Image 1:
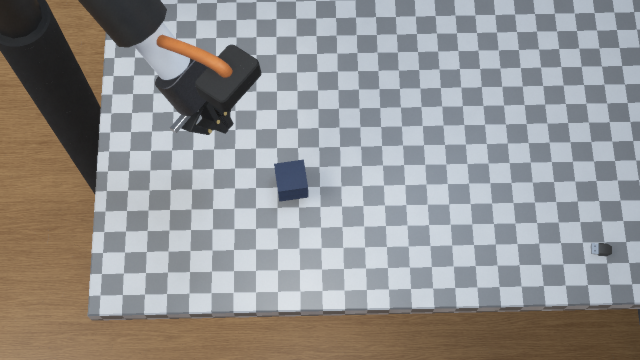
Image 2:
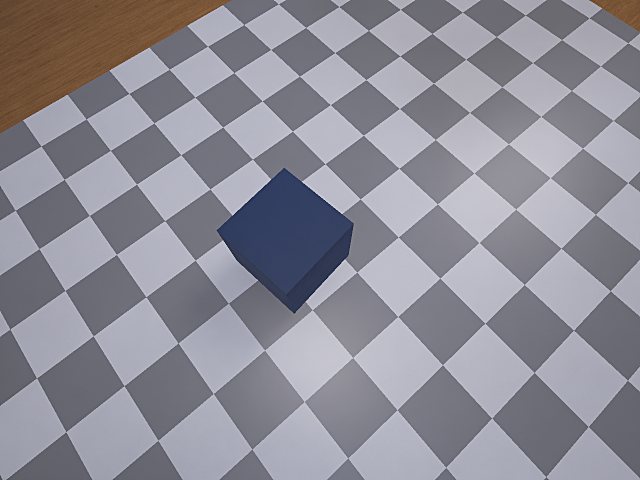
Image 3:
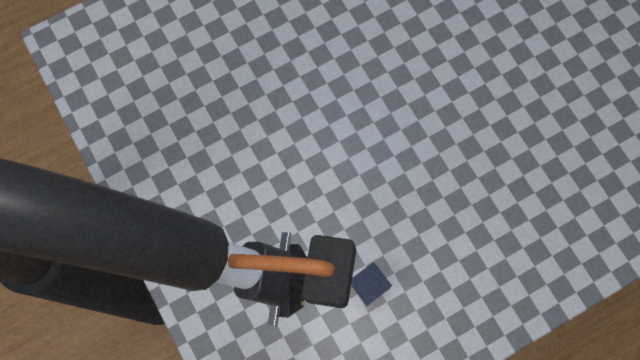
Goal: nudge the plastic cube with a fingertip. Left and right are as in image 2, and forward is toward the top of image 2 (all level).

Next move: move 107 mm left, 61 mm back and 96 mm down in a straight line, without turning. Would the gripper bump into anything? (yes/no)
no
